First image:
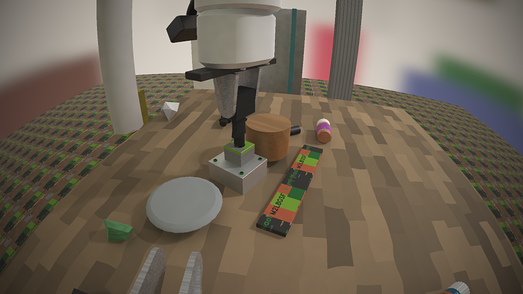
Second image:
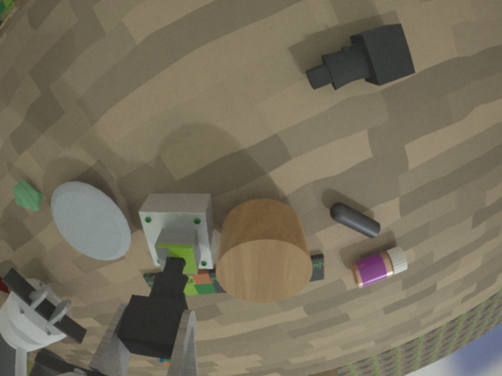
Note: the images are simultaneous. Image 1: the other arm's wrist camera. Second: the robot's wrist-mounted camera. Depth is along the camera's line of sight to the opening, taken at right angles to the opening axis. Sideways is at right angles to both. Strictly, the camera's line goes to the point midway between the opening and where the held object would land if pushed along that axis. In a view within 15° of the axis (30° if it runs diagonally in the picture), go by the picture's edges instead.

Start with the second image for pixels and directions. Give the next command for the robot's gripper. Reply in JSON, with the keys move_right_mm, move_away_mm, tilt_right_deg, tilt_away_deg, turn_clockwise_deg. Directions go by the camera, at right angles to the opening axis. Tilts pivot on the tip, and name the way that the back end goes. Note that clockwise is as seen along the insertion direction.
{"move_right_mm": 0.0, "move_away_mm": 0.0, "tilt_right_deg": 0, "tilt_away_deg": 0, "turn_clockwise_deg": 0}
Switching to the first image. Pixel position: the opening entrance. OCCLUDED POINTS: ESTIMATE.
(239,144)
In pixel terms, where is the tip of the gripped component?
(239,143)
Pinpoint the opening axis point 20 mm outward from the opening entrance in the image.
(238,127)
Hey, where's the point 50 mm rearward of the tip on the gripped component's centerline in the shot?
(238,97)
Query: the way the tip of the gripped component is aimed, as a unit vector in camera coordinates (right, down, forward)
[-0.02, 0.86, 0.51]
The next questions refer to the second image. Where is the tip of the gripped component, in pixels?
(175,263)
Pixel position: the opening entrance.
(176,261)
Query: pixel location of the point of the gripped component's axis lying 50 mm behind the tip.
(154,336)
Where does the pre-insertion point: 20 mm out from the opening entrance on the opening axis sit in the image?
(168,287)
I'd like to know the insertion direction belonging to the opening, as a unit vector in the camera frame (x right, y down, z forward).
[0.00, -0.49, 0.87]
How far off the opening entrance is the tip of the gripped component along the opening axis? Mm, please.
1 mm
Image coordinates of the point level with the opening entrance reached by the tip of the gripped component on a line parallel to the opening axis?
(176,261)
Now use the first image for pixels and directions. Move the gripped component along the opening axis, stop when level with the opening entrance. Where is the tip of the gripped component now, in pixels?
(239,144)
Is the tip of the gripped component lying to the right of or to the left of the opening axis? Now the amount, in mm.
0 mm
